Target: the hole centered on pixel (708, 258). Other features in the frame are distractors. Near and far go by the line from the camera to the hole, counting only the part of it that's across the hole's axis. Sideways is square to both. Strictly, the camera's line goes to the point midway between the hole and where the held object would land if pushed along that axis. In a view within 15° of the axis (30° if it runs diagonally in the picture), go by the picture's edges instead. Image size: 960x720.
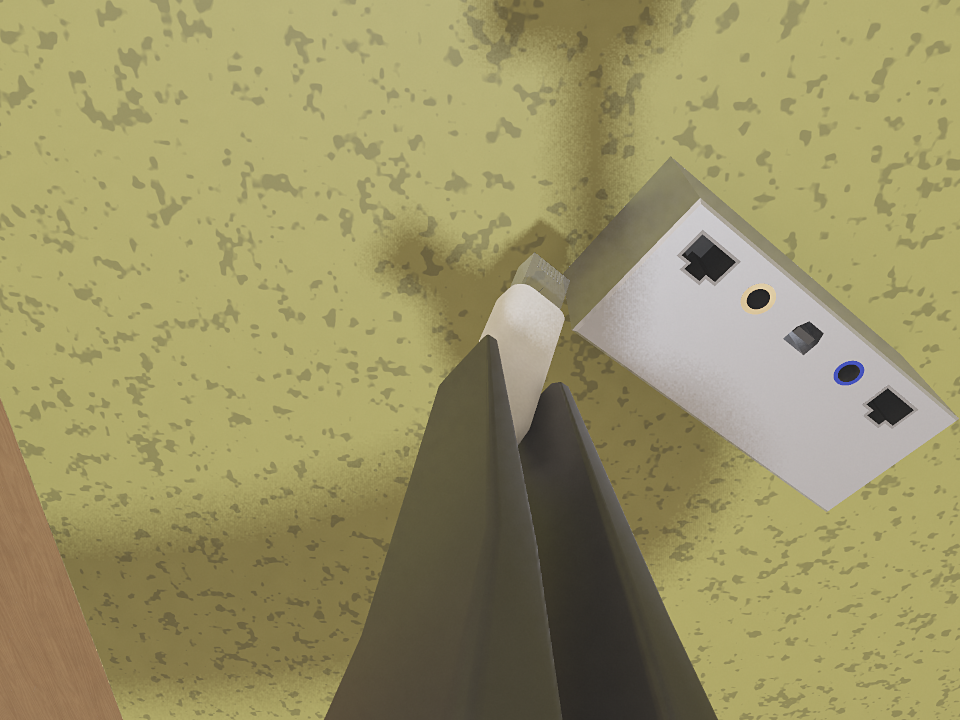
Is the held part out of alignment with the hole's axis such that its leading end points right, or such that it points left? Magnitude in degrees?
Right, 19 degrees

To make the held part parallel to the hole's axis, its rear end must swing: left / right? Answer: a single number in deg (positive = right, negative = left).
19

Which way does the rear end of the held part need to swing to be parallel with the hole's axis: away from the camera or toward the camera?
Toward

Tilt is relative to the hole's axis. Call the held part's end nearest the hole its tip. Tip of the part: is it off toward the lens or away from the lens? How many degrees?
Toward the lens, 5°

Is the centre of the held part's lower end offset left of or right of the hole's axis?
Left
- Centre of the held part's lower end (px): (544, 273)
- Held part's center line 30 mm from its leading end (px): (514, 352)
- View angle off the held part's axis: 38 degrees
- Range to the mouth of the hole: 18.9 cm
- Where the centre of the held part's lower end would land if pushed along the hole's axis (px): (544, 269)
